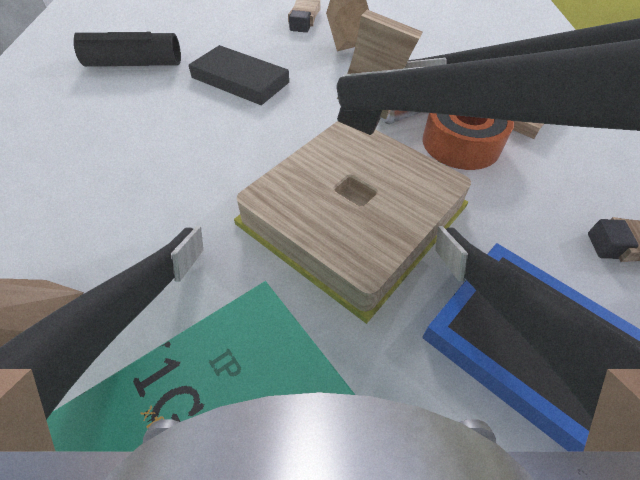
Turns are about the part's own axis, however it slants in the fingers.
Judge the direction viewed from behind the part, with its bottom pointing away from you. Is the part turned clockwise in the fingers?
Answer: No
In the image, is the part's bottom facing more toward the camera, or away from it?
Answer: Away
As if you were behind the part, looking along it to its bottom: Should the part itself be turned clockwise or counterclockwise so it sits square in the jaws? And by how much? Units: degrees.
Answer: Clockwise, 20°
